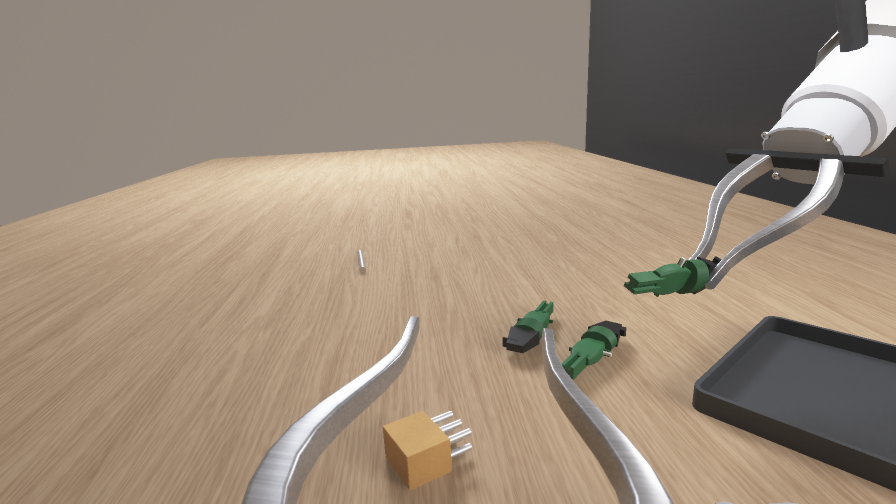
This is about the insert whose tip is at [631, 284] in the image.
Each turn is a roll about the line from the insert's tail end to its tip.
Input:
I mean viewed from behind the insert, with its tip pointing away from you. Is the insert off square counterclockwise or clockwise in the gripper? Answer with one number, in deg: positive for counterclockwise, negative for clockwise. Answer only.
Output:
19
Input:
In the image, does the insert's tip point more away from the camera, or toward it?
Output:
Toward
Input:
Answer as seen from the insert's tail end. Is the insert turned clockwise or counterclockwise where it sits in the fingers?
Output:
Counterclockwise
